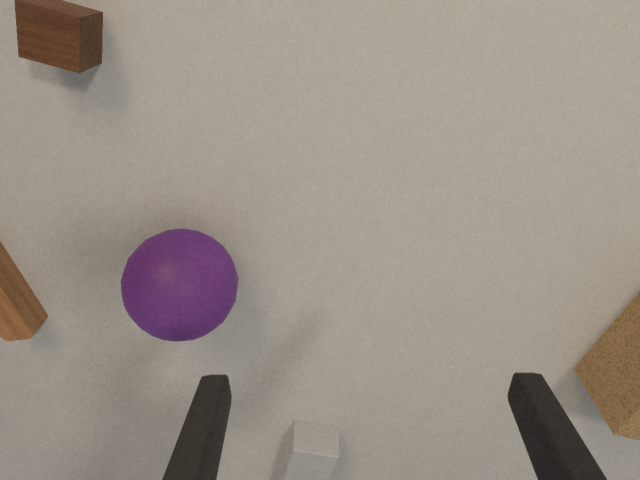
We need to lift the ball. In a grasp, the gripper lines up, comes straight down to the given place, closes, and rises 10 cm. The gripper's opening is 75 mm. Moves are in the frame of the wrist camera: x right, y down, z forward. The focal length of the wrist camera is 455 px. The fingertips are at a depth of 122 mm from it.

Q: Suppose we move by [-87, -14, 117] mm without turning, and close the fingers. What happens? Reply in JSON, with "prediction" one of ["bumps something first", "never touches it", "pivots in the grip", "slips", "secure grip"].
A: {"prediction": "secure grip"}

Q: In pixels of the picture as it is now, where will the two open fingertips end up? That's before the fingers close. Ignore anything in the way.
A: [109, 288] and [251, 287]
